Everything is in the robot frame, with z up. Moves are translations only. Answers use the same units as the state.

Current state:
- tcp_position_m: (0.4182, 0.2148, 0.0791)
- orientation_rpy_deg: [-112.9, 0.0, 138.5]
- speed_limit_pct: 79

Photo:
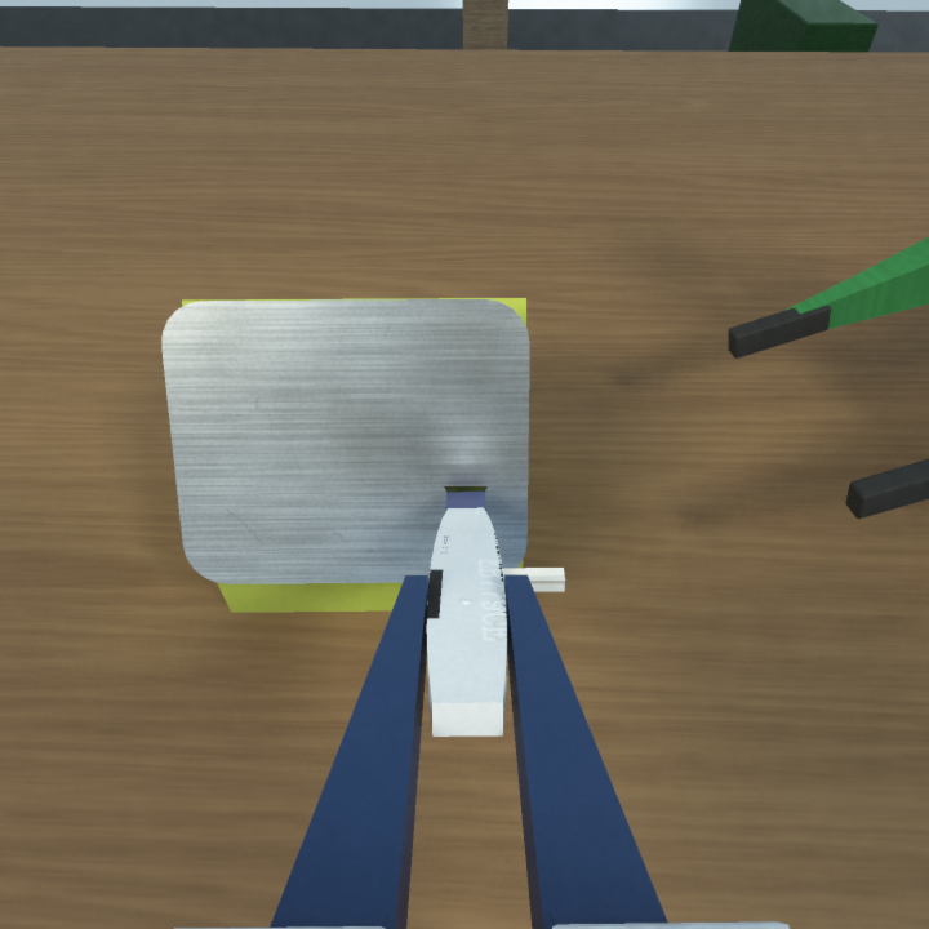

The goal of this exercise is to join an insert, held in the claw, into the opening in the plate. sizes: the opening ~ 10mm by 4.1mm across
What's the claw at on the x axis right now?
0.4182 m

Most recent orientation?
[-112.9, 0.0, 138.5]
